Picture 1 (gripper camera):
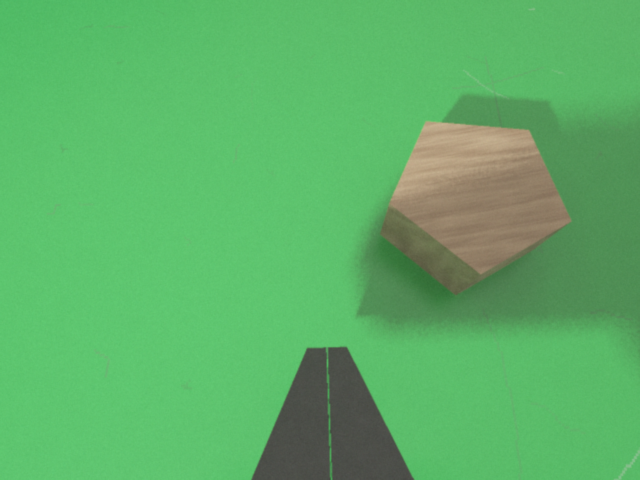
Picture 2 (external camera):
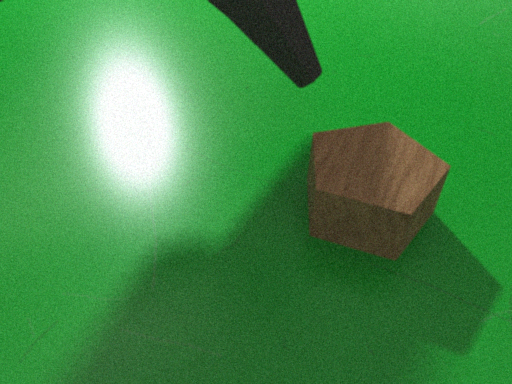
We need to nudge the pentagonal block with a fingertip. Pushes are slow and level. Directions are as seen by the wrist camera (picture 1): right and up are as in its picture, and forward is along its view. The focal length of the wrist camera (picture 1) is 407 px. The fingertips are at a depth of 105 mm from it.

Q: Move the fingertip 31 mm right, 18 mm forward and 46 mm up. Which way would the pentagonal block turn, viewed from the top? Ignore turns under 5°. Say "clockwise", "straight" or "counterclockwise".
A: clockwise
